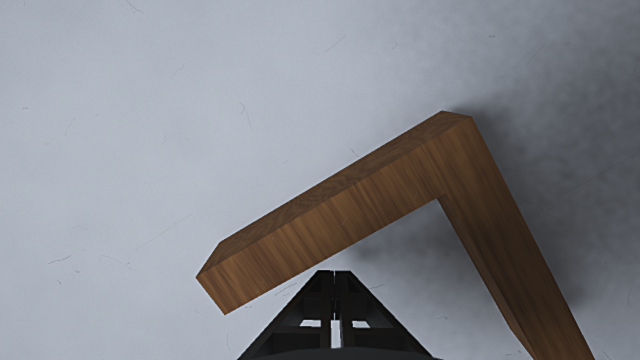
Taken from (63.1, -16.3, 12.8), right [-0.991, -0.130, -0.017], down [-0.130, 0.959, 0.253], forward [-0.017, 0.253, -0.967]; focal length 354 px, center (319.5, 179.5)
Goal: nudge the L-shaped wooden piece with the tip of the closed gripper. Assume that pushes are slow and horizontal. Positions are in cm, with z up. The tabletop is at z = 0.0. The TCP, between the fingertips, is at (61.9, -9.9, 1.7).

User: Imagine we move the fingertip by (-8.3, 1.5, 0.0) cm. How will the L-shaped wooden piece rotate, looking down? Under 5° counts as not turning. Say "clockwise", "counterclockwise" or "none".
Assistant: counterclockwise
